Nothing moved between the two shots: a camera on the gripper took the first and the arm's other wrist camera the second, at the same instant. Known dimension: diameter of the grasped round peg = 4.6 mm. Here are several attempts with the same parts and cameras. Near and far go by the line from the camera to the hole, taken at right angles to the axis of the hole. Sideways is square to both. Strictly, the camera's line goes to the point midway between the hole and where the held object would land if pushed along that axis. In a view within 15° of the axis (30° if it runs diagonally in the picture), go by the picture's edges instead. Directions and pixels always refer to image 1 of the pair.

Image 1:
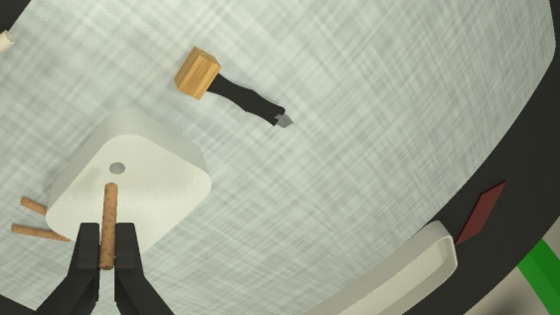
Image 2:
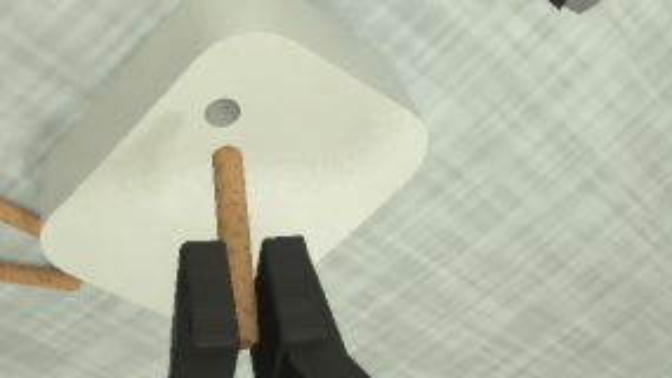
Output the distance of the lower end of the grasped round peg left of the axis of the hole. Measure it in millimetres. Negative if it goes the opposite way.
2
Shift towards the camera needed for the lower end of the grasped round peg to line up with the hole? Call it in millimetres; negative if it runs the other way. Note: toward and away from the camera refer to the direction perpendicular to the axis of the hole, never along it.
-6
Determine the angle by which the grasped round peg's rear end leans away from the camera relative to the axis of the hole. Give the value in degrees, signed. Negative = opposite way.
12
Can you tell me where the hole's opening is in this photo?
(117,168)

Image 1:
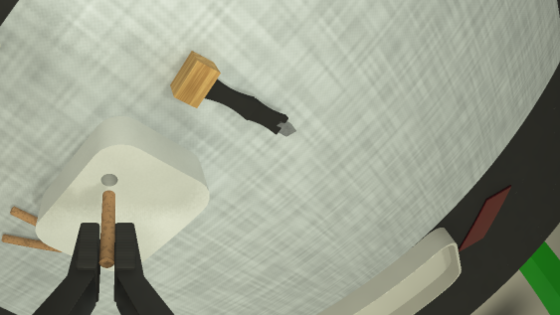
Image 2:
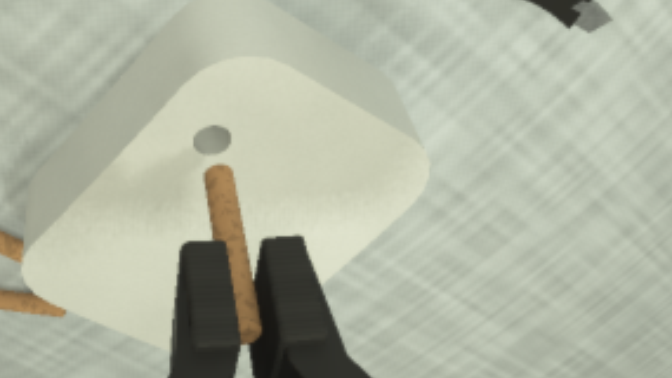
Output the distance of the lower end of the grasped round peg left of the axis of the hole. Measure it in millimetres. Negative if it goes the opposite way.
0
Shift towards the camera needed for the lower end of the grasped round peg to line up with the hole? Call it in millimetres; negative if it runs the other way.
0
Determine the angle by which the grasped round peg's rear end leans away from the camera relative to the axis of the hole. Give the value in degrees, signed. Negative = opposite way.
0
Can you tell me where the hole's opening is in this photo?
(109,180)

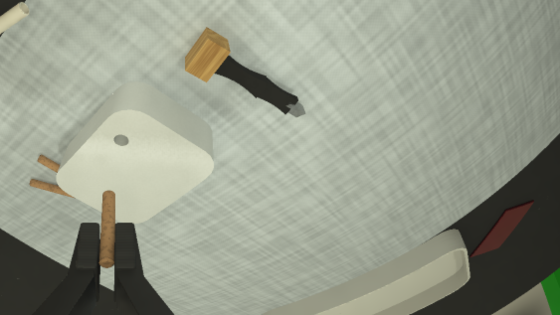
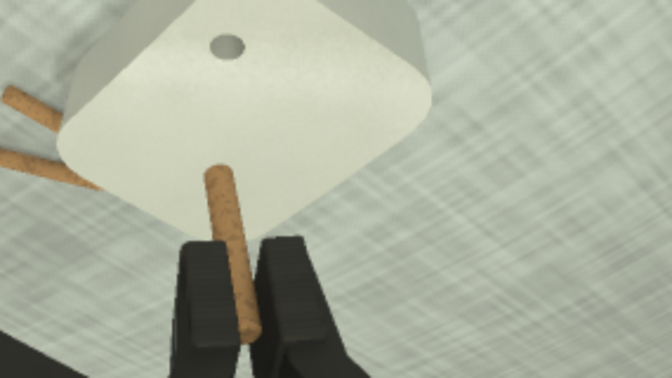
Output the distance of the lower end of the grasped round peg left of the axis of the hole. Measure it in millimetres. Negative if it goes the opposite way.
0
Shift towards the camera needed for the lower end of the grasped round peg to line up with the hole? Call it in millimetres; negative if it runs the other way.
1
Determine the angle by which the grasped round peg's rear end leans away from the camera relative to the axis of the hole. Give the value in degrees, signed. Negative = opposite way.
-10
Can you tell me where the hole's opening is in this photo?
(121,140)

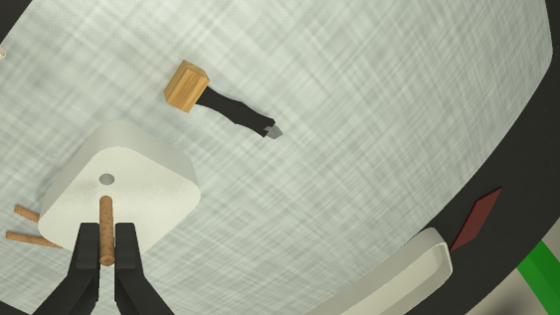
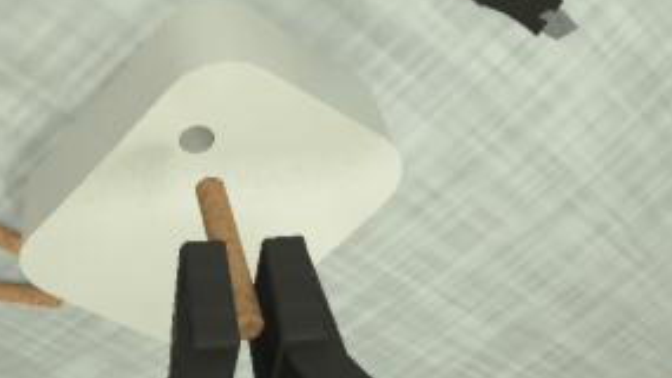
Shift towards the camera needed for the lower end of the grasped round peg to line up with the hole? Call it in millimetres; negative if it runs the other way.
-4
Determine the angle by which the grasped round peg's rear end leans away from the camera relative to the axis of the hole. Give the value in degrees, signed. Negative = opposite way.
-7
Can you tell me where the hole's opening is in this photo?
(106,179)

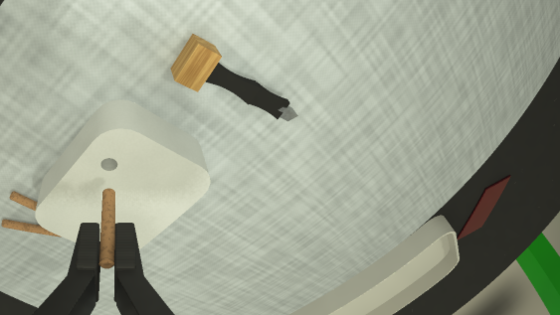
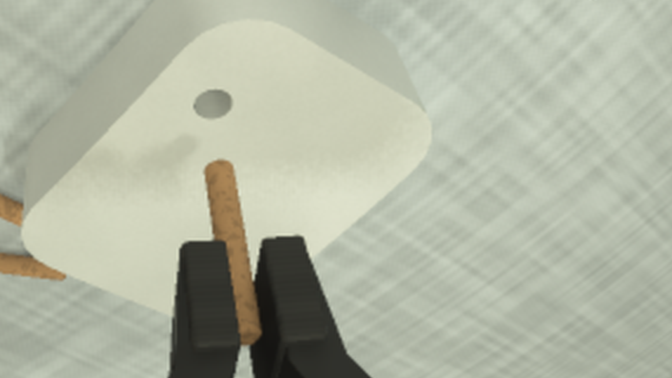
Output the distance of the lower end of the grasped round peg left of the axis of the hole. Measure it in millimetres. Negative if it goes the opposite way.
0
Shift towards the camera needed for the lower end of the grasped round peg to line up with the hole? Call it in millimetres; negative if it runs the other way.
4
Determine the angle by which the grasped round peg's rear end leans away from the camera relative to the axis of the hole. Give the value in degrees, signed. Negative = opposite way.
0
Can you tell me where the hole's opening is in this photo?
(109,164)

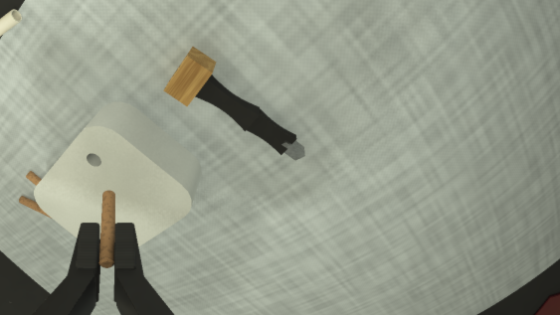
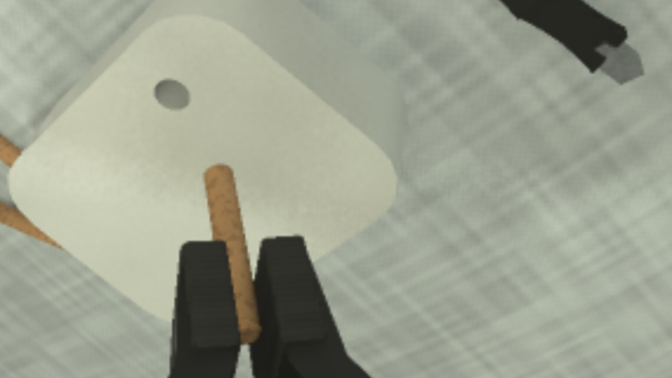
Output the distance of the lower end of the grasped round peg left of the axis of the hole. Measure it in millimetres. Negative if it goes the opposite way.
-12
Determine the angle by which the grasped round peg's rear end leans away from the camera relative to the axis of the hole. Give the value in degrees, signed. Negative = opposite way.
-10
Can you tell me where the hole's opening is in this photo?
(93,160)
